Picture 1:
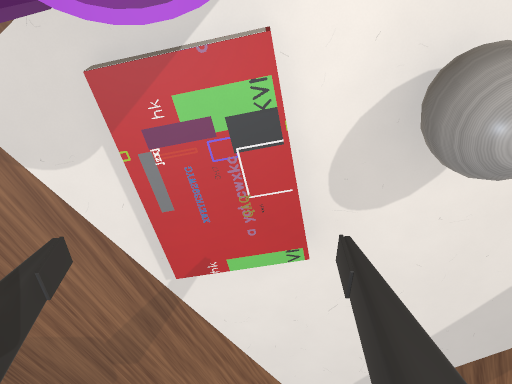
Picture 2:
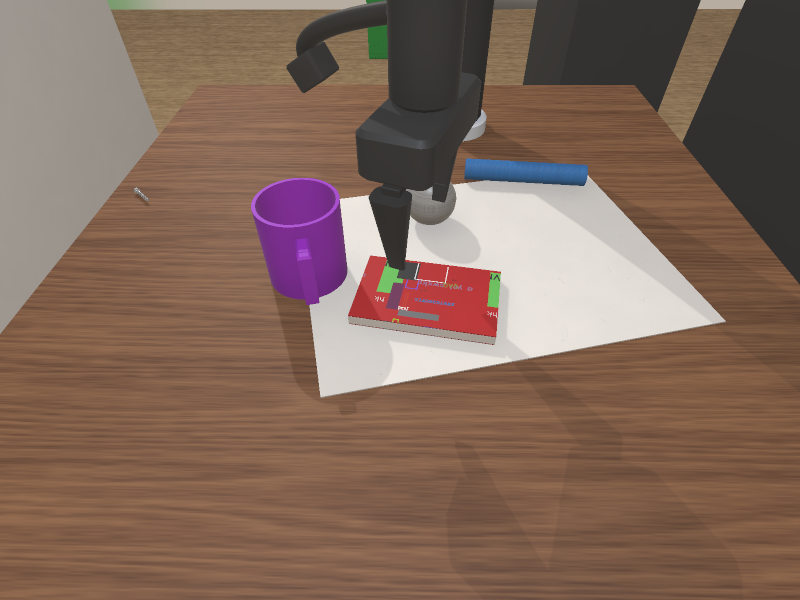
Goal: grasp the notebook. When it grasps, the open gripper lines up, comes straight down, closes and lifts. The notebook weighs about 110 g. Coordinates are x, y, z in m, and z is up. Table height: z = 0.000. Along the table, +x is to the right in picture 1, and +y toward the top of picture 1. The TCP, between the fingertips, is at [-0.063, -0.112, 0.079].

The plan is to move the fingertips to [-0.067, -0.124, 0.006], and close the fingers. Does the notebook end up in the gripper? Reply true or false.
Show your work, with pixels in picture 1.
Open fingertips: [122, 176] and [302, 175]
Their height above the table: 0.006 m
Way in: clear.
The fingers overlap it by 0.006 m from their tips.
Width at the pads: 0.089 m
Once gripped, the pads press on it about 10° from head-on.
Weight: about 110 g
Center of mass: [214, 174], 0.001 m horizontally from the middle of where it's gripped
The pads can hold that.
Answer: true

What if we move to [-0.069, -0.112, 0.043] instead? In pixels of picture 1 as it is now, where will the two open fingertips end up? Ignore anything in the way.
[89, 196] and [309, 194]

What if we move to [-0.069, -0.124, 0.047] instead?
[92, 221] and [308, 219]
